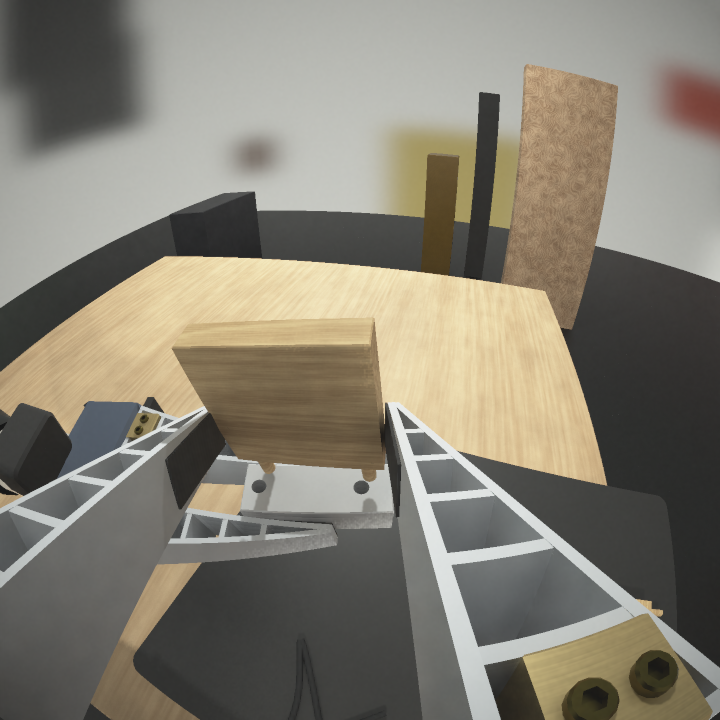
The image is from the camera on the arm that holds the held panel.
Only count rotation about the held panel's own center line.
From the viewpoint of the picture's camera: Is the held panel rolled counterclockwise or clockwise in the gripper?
clockwise
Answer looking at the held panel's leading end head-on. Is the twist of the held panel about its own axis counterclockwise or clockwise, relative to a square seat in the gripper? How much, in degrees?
8 degrees counterclockwise
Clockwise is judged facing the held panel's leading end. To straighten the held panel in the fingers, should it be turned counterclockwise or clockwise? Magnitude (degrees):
8 degrees clockwise
